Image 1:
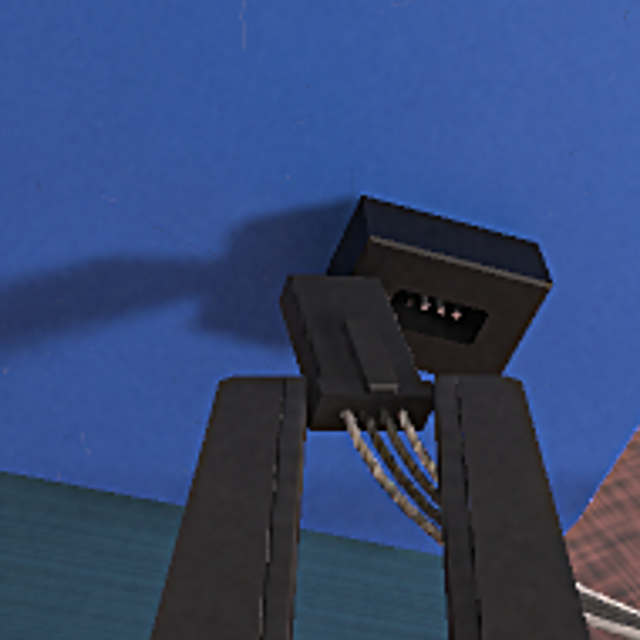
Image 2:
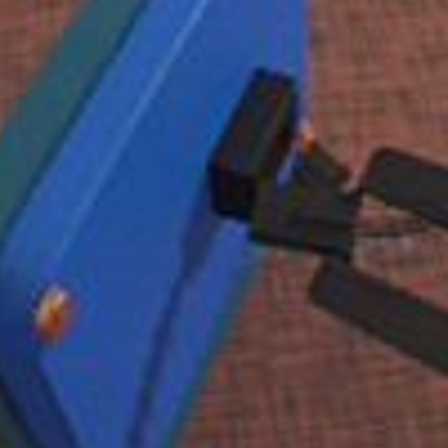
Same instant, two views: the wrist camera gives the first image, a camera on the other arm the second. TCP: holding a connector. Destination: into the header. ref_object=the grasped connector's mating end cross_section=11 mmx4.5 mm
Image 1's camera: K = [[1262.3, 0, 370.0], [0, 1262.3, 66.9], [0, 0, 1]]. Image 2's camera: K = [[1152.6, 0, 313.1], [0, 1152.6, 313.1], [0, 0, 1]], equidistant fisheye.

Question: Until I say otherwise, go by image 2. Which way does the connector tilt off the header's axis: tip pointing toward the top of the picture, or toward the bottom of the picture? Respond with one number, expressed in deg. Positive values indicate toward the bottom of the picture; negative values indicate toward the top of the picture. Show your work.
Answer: Tip at (253, 210)
10 mm back along its center line: (310, 219)
If it were straight, that would be at (307, 227)
The difference has a component of 8.2 px toward the top of the picture
At about 5.77 px/mm, that's 8.2 / 5.77 = 1.4 mm
Its tail end leans asin(1.4 / 10) = 8° that way, so its tip points toward the bottom of the picture
Answer: 8

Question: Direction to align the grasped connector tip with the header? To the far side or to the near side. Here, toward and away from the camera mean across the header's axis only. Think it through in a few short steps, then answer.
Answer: Image 2: tip at (253, 210), header at (276, 153)
Image 1: tip at (329, 289), header at (435, 317)
Let g be the gap along the axis, d the offset away from image 2's camera, and s the offset downward in image 2
s ≈ 11.0 mm
In image 2 it looks -0.9 mm out along the axis: 0.97 g + 0.23 d - 0.01 s = -0.9
In image 1 it looks -5.7 mm out along the axis: 0.66 g + 0.75 d - 0.03 s = -5.7
Solving: g = 1.1 mm, d = -8.1 mm
Answer: far side

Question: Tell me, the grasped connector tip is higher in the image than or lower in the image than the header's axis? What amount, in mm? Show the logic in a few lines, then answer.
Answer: Tip at (253, 210), header at (276, 153)
Gap along the axis ≈ 1.1 mm
Pushed straight in, it lands at (247, 208)
Its miss has a component of 61.6 px toward the bottom of the picture
Scale that way ≈ 5.62 px/mm
Offset = 61.6 / 5.62 = 11.0 mm
Answer: lower, 11.0 mm

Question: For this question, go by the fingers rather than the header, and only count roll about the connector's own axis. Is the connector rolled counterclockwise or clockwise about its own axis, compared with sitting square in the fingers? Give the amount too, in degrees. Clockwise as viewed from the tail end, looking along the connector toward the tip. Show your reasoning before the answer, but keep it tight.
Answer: Across its tip, its midline runs from (247, 238) to (259, 183)
Square in the fingers, that would run from (247, 241) to (259, 180)
So it's rolled about 17° clockwise
Answer: clockwise, 17°

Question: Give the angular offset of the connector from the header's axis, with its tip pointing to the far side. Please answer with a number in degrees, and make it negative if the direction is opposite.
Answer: -6

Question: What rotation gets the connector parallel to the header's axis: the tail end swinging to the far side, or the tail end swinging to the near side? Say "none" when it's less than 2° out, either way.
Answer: near side

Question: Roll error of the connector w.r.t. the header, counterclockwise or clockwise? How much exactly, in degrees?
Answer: counterclockwise, 6°
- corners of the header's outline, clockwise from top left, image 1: (397, 288), (490, 312), (471, 345), (379, 323)
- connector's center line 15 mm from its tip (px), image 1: (365, 389)
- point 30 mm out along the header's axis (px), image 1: (485, 525)
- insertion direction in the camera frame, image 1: [-0.11, -0.48, 0.87]
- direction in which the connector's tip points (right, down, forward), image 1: [-0.27, -0.53, 0.80]
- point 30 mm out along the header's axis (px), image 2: (434, 202)
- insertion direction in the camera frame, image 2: [-0.94, -0.31, 0.16]
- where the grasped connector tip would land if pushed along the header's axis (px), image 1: (328, 283)

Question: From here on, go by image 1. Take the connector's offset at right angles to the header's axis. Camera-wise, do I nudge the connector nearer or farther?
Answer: farther
